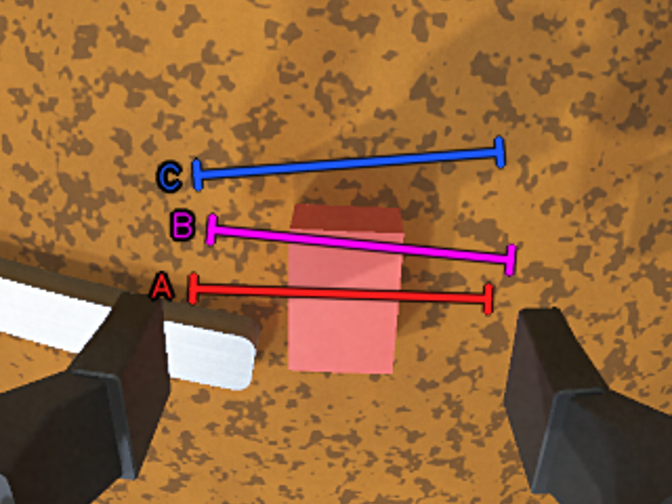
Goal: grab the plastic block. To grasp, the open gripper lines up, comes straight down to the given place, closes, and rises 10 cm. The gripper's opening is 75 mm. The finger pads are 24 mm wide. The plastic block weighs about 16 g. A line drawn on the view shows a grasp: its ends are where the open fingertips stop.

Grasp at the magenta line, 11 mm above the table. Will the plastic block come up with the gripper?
Yes
